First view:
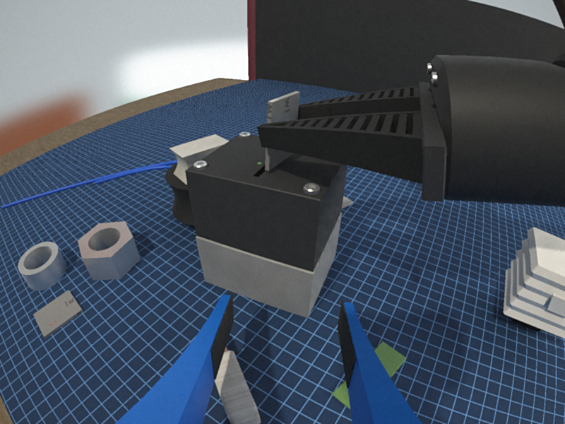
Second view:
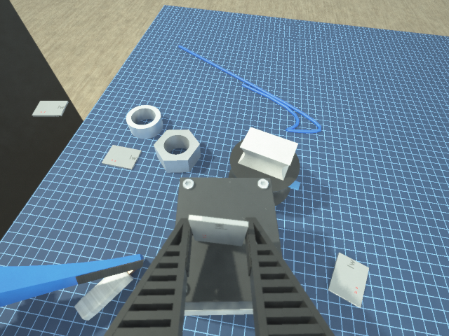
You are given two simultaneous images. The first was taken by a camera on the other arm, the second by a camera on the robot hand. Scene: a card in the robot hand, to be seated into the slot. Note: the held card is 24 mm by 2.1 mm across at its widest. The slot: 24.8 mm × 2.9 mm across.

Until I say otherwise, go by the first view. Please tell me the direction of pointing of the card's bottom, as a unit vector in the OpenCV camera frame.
[-0.06, 0.80, 0.59]
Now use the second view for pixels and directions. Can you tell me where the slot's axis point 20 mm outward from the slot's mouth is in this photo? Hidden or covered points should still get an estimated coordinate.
(211, 217)
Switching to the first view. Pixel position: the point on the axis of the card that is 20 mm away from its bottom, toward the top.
(283, 121)
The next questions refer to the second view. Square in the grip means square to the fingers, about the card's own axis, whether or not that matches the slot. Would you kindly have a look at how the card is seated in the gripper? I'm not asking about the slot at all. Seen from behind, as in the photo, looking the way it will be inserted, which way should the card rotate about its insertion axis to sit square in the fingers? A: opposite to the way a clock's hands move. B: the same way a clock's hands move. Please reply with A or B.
A
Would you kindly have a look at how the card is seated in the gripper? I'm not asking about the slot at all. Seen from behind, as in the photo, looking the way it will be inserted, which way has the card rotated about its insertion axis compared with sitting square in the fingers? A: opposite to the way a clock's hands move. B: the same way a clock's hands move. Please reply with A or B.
B
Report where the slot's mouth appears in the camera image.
(211, 232)
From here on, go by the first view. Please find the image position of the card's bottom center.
(280, 160)
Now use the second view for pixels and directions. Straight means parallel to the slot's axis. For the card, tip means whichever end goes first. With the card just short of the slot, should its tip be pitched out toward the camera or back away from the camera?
Out toward the camera
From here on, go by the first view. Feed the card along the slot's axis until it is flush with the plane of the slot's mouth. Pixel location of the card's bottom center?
(280, 164)
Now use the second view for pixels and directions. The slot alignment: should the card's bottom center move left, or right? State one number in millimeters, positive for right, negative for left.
-3.6
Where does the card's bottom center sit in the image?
(218, 241)
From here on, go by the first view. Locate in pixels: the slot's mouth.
(267, 165)
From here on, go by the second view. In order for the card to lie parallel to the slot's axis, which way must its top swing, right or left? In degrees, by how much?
Right, 1°
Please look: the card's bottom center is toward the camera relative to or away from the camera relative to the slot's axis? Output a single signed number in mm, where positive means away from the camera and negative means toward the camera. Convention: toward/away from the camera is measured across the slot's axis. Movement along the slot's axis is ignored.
-5.2
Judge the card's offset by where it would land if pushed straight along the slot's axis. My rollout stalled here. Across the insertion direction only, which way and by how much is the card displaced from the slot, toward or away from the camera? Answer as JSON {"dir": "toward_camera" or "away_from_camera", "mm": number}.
{"dir": "toward_camera", "mm": 5.2}
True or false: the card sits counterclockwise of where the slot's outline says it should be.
False.
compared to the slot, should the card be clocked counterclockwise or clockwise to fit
counterclockwise
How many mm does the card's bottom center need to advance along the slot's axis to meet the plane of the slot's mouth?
1.8 mm
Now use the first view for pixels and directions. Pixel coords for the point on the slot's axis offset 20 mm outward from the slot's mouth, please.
(267, 125)
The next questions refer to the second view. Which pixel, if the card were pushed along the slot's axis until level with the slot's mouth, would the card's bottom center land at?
(218, 242)
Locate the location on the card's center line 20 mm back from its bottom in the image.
(218, 229)
